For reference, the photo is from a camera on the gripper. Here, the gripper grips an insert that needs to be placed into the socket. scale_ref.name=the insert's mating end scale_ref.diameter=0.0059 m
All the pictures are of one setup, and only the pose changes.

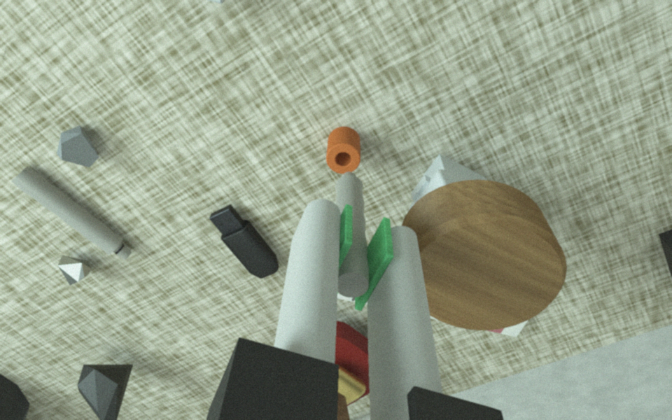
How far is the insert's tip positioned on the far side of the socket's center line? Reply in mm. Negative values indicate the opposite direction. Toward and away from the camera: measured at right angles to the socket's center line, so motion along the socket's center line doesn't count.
0
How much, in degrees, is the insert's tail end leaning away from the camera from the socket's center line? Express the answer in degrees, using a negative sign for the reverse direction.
0
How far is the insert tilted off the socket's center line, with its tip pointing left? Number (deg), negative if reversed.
+1

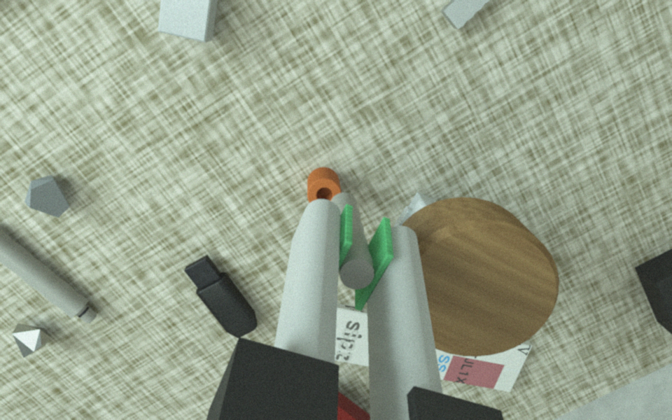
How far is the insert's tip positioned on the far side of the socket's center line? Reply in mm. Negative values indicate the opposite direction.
-1
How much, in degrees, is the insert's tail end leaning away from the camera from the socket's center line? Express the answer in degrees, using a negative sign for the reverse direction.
0
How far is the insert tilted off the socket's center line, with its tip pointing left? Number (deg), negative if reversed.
0

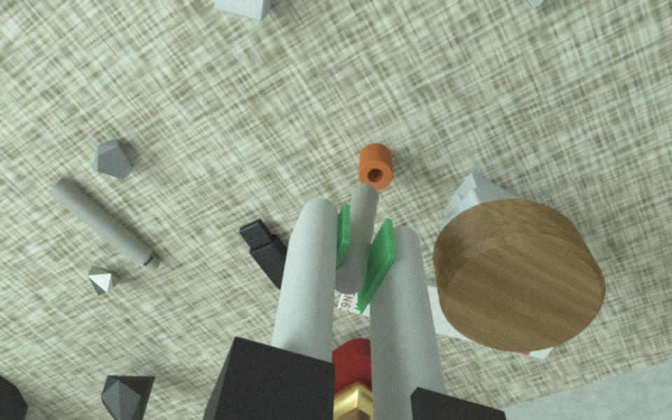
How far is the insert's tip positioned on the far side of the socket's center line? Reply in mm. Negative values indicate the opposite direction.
0
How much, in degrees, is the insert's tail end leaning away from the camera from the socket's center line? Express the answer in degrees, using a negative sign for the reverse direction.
-5
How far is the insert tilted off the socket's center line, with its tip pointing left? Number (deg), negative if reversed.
-5

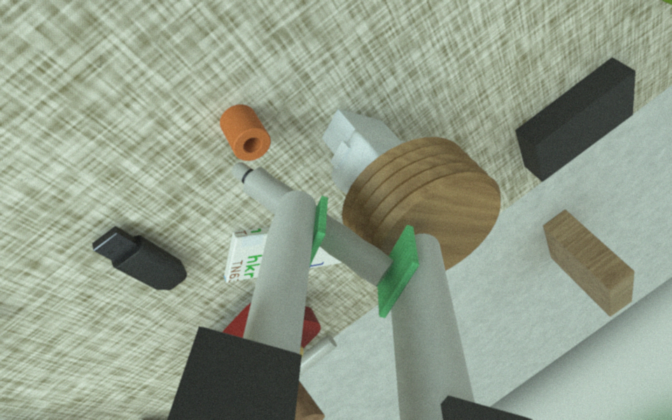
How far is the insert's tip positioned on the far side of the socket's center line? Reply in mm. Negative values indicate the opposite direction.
-4
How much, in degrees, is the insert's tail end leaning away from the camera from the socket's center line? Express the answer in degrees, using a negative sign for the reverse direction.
+20
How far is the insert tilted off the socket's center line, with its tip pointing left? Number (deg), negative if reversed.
+24

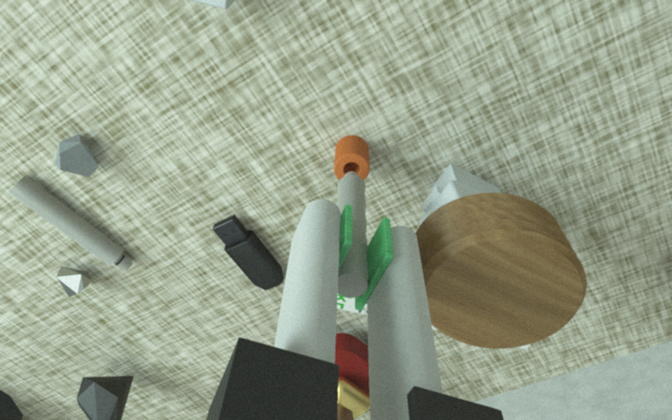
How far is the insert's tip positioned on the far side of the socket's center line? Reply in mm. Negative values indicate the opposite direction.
0
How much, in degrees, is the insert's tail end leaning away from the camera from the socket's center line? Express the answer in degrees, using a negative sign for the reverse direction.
0
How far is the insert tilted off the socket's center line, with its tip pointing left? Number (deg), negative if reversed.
0

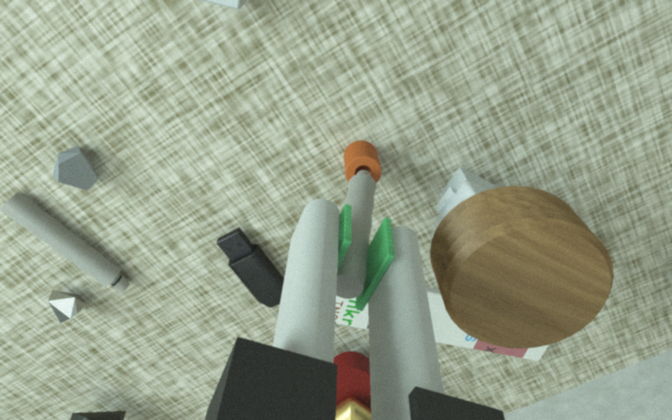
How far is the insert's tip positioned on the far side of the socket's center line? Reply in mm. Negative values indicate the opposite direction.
0
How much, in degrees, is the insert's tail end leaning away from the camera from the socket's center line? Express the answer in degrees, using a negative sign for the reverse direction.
+4
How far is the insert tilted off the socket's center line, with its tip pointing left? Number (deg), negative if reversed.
-10

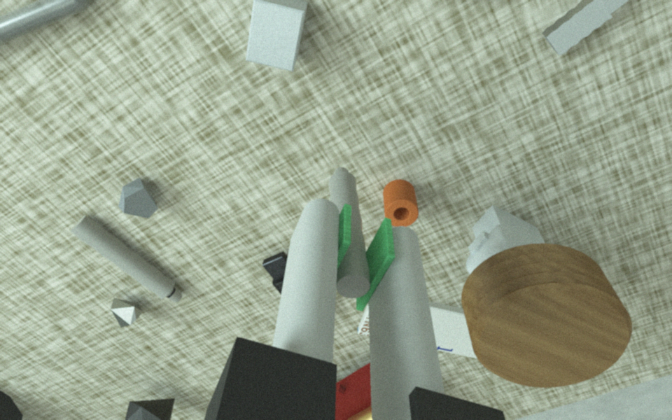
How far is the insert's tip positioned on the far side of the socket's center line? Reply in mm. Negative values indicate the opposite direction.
-26
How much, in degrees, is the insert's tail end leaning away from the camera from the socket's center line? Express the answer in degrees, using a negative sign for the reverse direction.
+3
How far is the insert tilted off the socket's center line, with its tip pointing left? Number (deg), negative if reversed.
+4

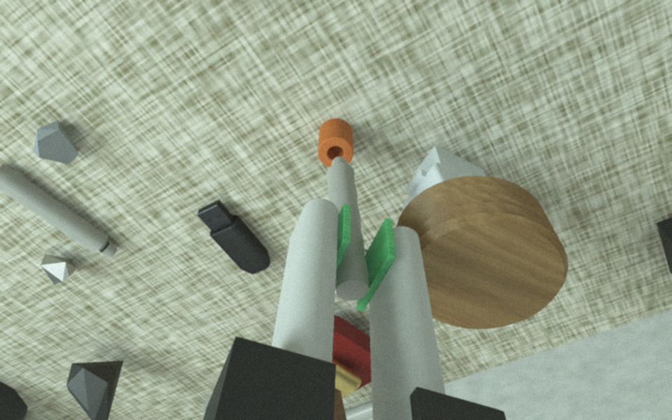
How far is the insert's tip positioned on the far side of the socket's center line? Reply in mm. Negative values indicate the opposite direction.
-1
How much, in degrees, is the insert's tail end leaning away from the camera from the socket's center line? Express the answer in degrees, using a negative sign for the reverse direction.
+6
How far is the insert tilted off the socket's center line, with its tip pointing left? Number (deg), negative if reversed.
+4
